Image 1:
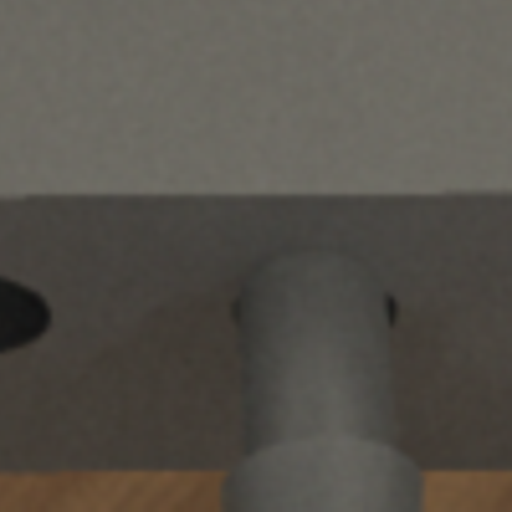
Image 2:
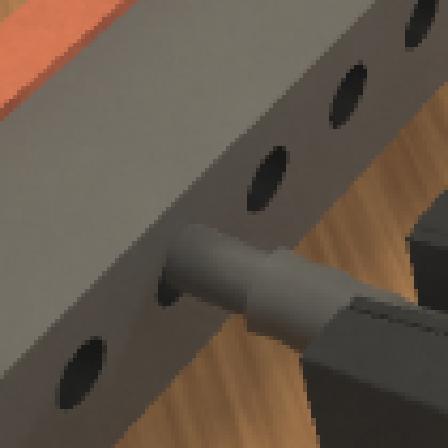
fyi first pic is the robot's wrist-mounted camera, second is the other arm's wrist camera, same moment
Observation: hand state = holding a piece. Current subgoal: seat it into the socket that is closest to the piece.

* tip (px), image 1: (311, 289)
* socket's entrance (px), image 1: (314, 312)
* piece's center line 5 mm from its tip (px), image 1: (316, 390)
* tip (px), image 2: (182, 254)
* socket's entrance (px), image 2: (179, 272)
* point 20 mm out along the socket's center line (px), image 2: (349, 361)
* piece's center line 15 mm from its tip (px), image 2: (315, 310)
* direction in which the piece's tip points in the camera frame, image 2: [-0.87, -0.35, 0.34]
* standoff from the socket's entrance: 0.4 mm
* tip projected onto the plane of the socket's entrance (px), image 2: (178, 252)
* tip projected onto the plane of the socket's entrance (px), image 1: (311, 281)

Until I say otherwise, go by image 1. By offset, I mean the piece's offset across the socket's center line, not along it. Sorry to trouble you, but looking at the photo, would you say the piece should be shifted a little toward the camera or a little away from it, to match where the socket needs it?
away

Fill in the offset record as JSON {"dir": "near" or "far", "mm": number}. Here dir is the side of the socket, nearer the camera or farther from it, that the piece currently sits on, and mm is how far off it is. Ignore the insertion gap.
{"dir": "near", "mm": 2.8}

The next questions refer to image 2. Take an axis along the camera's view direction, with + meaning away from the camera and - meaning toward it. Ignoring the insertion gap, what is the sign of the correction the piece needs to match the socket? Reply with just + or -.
+
